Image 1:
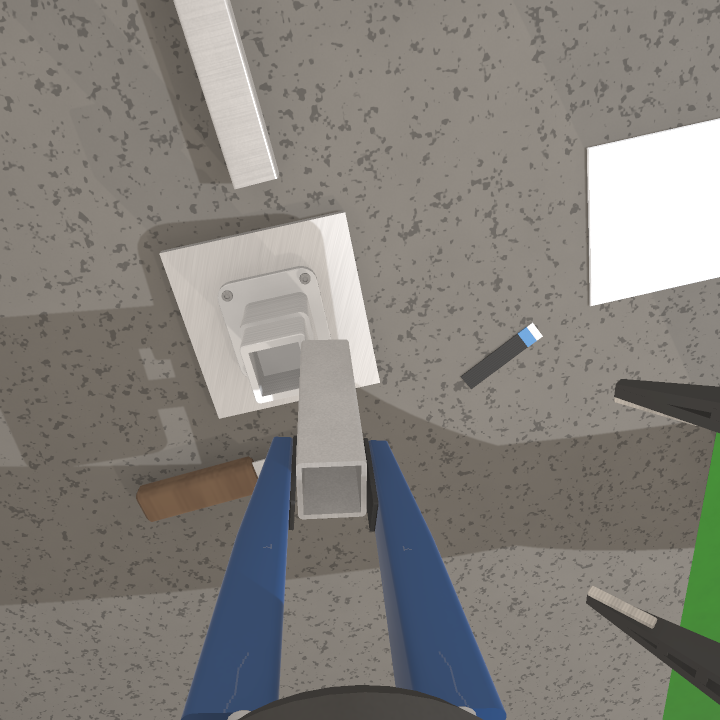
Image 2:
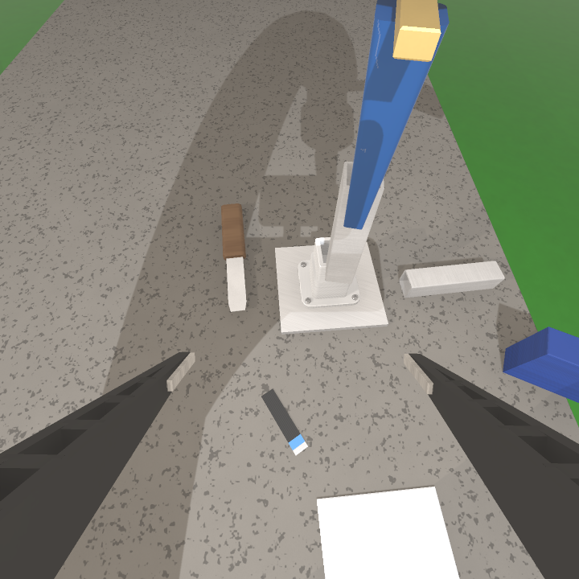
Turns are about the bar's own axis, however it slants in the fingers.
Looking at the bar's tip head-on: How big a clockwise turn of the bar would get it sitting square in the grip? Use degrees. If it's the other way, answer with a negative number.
-5
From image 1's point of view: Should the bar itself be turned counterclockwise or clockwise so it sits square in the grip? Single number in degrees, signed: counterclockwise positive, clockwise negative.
-5
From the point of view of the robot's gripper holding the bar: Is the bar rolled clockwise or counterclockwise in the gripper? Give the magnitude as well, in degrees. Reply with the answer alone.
counterclockwise, 5°
